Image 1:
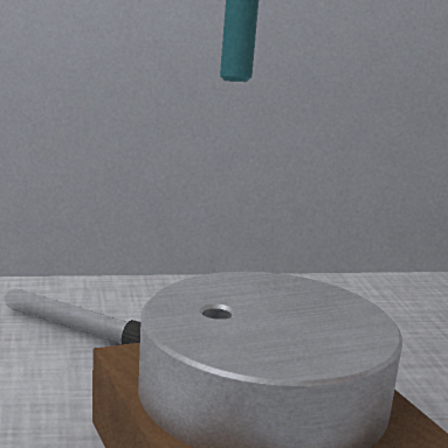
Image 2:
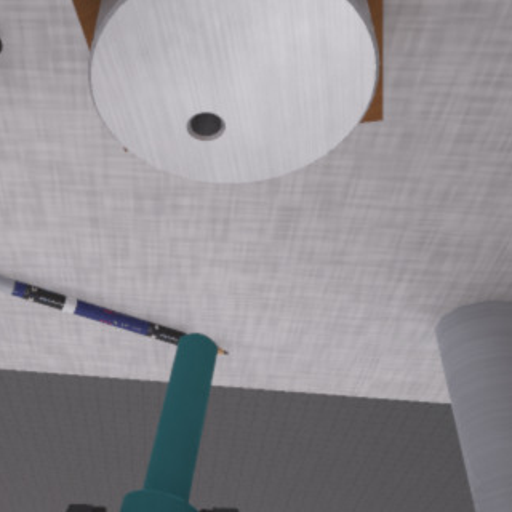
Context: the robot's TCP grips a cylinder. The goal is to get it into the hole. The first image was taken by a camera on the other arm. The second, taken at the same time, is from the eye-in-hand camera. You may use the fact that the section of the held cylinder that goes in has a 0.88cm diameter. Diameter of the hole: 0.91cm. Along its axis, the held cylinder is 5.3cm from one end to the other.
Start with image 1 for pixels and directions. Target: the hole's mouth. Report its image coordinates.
(217, 311)
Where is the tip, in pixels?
(235, 81)
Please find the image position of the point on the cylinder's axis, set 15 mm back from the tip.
(240, 24)
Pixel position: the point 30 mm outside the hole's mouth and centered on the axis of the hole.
(224, 219)
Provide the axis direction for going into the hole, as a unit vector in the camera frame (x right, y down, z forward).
[0.00, 0.92, 0.39]
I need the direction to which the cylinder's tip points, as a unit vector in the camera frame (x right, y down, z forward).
[-0.04, 0.97, 0.24]
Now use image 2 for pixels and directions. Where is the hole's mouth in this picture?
(205, 126)
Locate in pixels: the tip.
(199, 340)
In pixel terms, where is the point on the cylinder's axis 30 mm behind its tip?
(170, 471)
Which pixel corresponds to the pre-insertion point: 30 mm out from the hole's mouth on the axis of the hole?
(203, 204)
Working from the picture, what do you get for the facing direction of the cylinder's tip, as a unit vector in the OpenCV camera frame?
[0.26, -0.68, 0.68]
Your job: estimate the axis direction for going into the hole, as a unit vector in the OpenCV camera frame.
[0.11, -0.73, 0.67]
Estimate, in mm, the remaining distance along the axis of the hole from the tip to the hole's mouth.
70.2 mm
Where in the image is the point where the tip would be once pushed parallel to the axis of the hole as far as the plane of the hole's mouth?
(205, 126)
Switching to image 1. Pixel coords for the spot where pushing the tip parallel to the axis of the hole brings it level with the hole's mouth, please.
(217, 311)
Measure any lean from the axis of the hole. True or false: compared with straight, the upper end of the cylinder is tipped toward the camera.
False
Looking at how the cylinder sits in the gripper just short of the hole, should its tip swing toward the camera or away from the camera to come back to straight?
Its tip should swing 9° away from the camera.
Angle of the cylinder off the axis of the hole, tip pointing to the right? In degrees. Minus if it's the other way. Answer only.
0
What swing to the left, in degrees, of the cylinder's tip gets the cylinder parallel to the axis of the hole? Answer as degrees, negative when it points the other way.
0
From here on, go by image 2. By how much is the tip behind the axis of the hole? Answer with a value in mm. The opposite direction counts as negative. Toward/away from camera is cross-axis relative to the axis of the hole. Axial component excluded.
-0.1
